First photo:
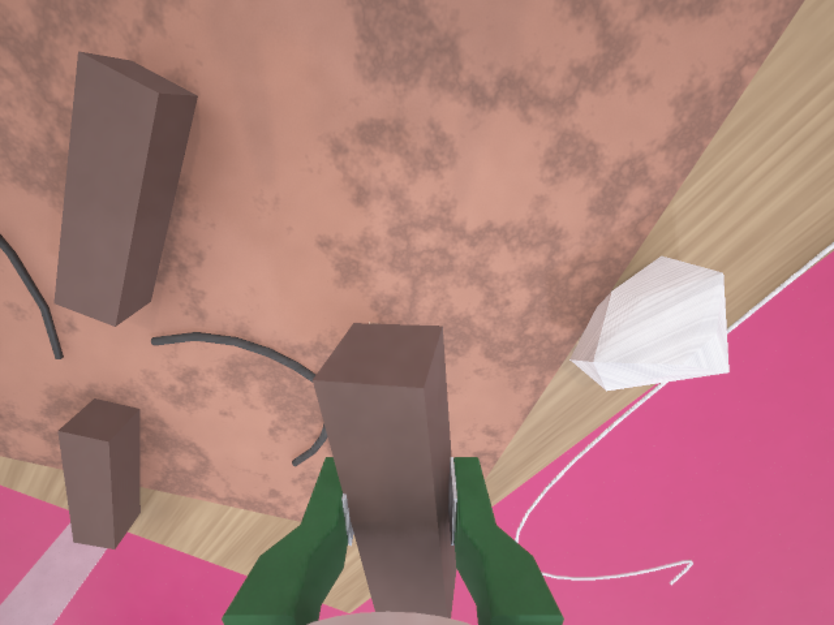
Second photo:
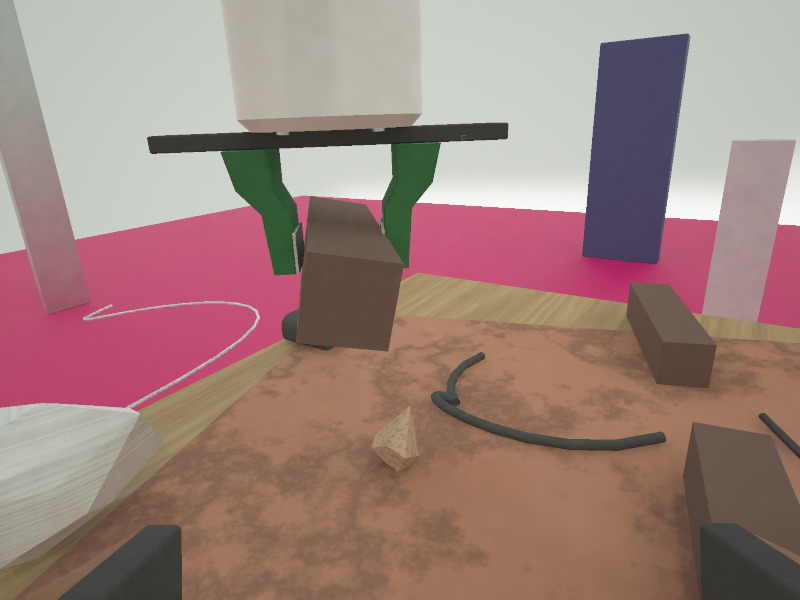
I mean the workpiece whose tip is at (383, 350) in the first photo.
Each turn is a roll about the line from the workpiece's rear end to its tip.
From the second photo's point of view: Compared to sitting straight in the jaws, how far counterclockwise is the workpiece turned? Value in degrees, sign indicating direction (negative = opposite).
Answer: -12.1

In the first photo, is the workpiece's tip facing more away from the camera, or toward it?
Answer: toward

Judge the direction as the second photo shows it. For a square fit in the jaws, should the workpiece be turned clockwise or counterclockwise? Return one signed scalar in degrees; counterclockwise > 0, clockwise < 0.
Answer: 12.1

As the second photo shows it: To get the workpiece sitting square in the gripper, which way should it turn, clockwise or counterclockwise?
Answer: counterclockwise

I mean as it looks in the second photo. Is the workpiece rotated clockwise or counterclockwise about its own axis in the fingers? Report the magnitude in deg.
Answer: 12.1 degrees clockwise
